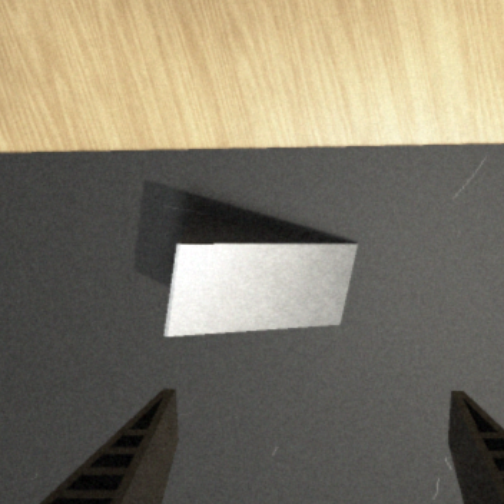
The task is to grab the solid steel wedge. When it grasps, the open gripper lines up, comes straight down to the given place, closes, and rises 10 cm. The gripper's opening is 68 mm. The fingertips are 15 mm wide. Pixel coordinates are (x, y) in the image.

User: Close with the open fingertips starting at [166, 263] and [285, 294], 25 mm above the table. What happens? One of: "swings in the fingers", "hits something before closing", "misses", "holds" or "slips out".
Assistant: slips out
